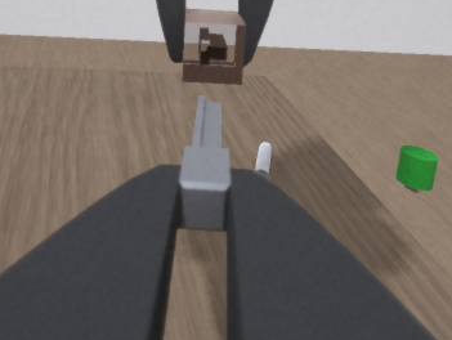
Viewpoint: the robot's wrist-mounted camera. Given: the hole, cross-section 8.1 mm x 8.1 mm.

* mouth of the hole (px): (214, 53)
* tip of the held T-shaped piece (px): (209, 106)
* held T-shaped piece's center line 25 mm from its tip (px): (208, 130)
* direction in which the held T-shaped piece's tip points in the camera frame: [0.01, -0.20, 0.98]
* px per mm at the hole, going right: 3.3
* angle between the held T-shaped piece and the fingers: 0 deg

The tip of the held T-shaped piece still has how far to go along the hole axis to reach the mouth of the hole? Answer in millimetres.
Unclear when looking along the axis: about 0 to 12 mm. A side view would settle it.
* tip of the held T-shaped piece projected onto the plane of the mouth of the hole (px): (209, 104)

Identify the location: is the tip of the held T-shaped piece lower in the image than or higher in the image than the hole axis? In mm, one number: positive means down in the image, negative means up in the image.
16

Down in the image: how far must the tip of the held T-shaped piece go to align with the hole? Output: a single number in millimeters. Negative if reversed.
-16

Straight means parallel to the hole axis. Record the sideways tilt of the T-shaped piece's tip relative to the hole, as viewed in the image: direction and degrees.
Right, 3°

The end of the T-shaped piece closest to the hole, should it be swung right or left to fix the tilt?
It should be swung left.

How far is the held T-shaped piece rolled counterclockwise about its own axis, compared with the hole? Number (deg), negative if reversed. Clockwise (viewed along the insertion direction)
0
